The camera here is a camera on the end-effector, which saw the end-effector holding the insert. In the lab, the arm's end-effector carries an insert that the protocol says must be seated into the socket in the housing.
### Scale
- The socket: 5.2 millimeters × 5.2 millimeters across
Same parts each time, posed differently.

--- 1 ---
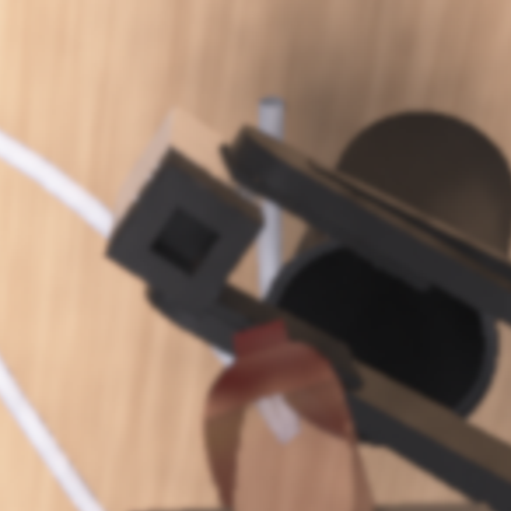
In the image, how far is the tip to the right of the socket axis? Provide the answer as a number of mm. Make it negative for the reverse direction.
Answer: 7.4

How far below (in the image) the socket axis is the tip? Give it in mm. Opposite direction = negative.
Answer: 6.2

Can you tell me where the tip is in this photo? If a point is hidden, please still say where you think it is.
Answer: (265, 351)

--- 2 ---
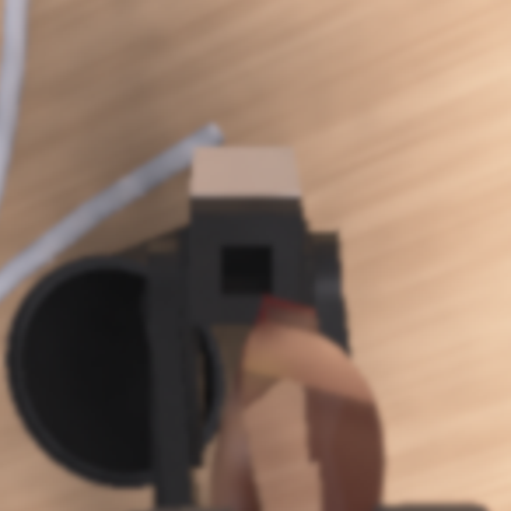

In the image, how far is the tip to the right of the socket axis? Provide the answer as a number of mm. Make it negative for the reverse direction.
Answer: 3.0

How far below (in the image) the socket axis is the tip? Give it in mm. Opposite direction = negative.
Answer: 0.0

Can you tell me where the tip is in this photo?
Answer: (282, 326)

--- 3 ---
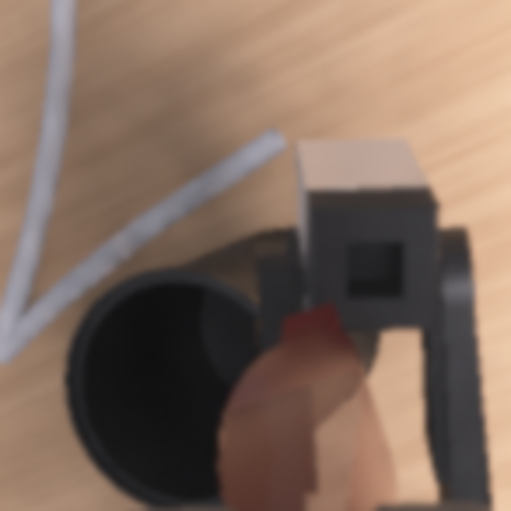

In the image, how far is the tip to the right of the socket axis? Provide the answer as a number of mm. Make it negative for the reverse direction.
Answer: -6.3

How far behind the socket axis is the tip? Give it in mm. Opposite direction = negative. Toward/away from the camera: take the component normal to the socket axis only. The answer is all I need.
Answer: 4.2

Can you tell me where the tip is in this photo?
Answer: (317, 333)

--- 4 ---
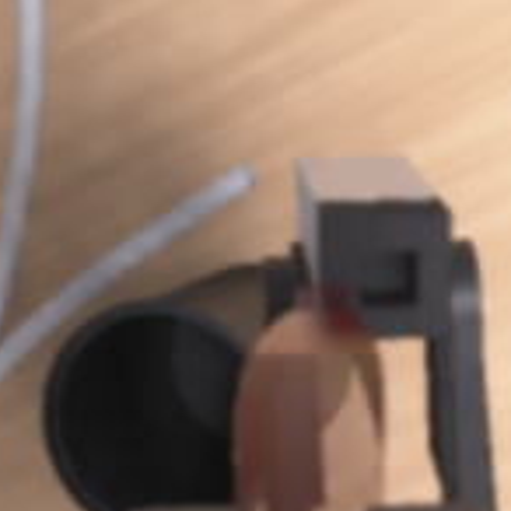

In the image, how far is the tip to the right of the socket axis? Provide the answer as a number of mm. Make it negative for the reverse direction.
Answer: -5.7

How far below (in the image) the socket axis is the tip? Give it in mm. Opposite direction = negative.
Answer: 2.4

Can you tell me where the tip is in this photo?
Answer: (324, 308)

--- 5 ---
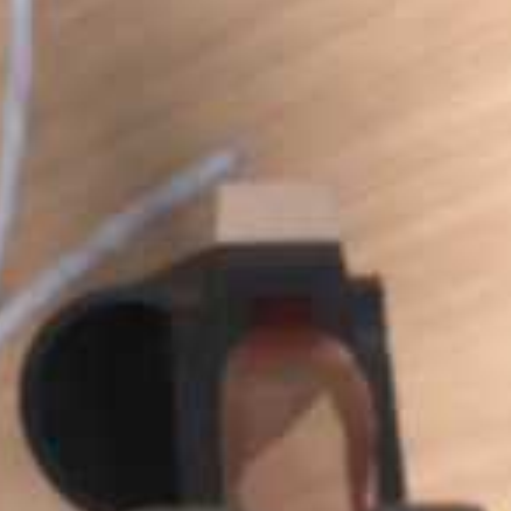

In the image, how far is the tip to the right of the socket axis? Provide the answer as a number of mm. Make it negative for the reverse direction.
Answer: 0.0

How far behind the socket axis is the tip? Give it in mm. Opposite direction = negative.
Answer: 0.0

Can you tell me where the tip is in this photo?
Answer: (282, 326)

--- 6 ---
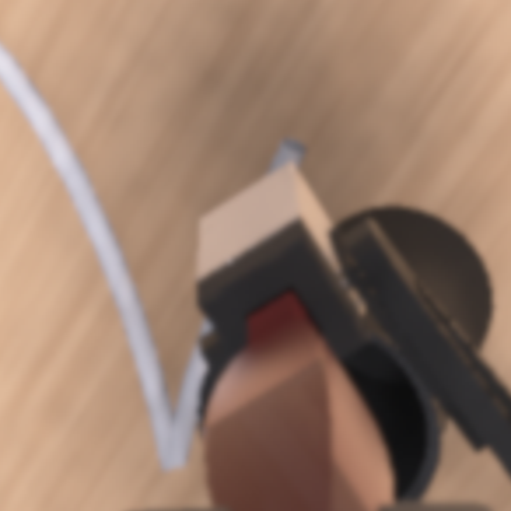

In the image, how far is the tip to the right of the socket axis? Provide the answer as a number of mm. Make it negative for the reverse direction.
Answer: 0.0

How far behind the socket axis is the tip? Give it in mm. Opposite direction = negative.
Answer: 0.0

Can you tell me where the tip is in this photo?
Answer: (283, 325)

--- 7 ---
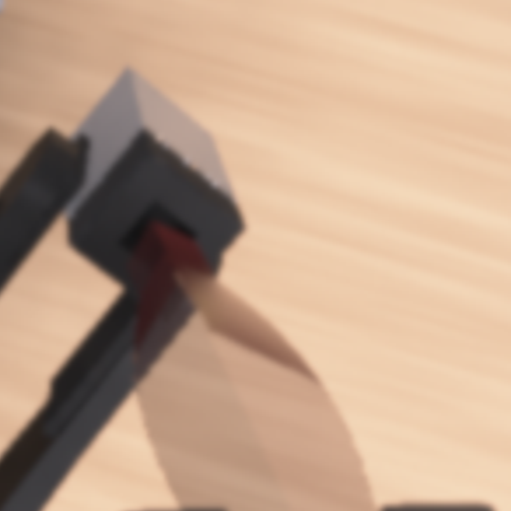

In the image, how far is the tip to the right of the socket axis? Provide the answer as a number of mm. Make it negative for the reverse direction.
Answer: 0.0

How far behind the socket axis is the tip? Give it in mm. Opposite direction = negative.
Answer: 0.1

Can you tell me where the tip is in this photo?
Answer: (161, 253)

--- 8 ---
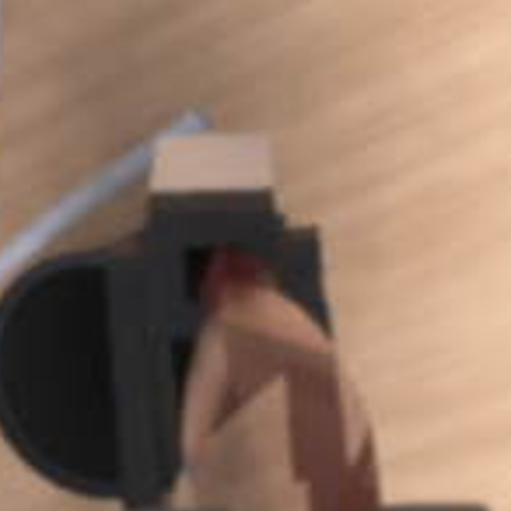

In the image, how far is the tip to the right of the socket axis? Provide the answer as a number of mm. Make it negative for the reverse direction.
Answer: 1.9

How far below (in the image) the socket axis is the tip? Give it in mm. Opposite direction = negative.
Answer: 0.0

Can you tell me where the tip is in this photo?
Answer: (234, 276)
